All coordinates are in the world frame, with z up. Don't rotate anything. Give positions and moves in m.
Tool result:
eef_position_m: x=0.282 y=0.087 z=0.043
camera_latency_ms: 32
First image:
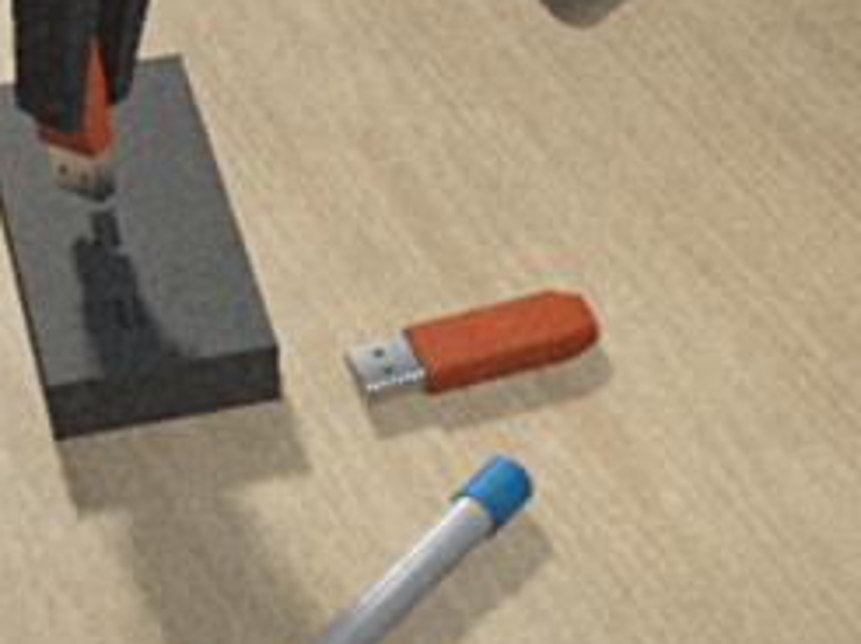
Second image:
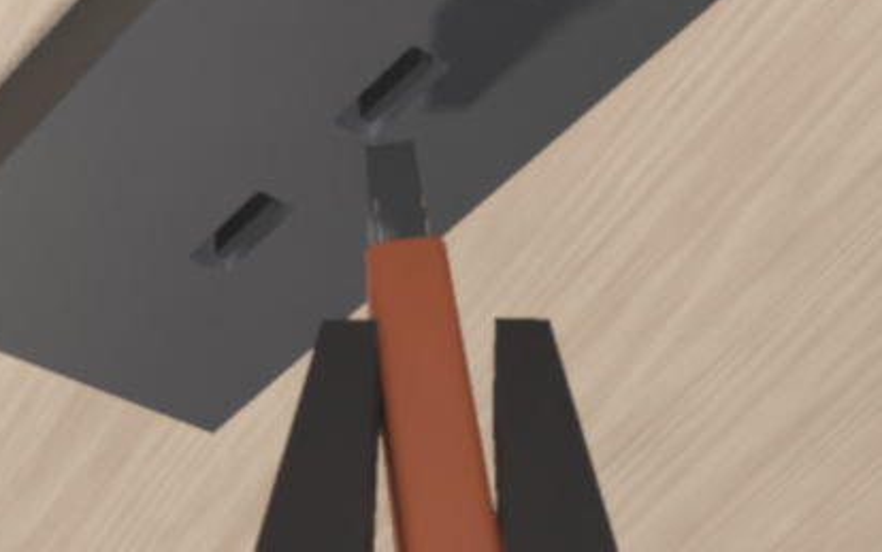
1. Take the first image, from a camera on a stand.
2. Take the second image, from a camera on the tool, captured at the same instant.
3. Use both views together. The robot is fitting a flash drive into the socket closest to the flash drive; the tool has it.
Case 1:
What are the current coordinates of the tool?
x=0.282 y=0.087 z=0.043

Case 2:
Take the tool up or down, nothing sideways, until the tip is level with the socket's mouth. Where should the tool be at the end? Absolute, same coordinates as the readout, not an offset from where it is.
x=0.282 y=0.087 z=0.036

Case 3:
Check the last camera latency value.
32 ms
